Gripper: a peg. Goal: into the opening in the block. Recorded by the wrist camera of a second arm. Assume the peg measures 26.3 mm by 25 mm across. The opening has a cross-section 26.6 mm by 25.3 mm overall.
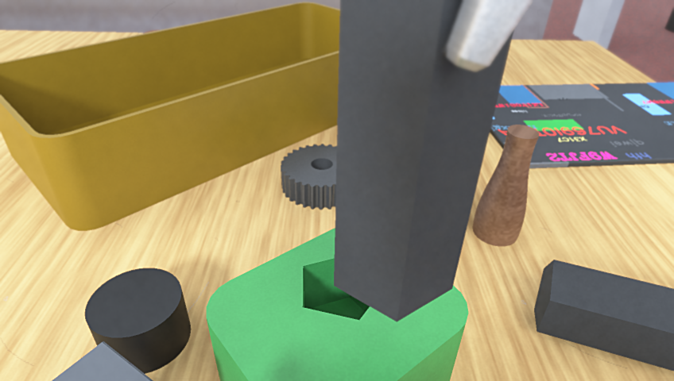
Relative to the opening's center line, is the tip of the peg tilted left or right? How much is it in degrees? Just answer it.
0°
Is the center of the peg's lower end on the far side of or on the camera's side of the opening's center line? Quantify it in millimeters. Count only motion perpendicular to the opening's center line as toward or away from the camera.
camera's side, 19.5 mm
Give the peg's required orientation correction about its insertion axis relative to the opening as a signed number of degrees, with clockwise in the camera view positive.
-22°
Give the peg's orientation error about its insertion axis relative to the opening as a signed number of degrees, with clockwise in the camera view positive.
22°
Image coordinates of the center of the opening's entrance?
(340, 284)
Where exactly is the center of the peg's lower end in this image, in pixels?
(391, 273)
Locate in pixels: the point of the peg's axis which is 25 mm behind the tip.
(402, 183)
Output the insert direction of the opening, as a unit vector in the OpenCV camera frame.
[-0.02, 0.82, 0.57]
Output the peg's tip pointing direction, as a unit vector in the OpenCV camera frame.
[-0.02, 0.82, 0.57]
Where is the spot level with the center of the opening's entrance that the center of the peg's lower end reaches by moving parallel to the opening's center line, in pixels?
(382, 343)
